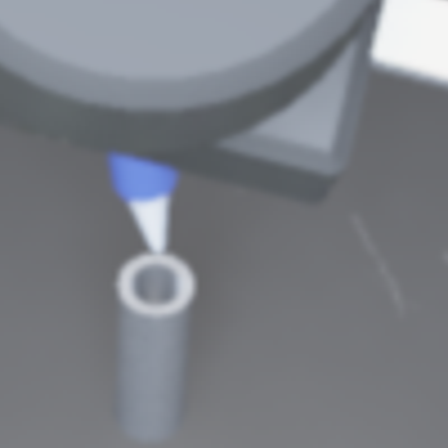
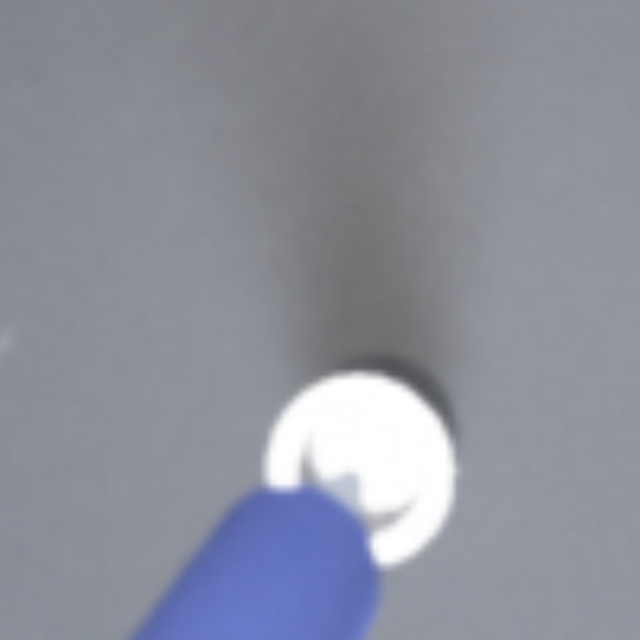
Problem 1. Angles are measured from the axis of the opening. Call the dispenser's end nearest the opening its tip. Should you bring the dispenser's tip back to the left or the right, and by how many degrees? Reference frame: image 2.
The left, 5°
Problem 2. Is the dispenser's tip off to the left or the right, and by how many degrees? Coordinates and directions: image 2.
The right, 5°
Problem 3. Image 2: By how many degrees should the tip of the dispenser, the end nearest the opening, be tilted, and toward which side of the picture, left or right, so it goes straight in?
5° to the left
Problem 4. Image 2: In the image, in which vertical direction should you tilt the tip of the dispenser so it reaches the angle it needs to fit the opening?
Down
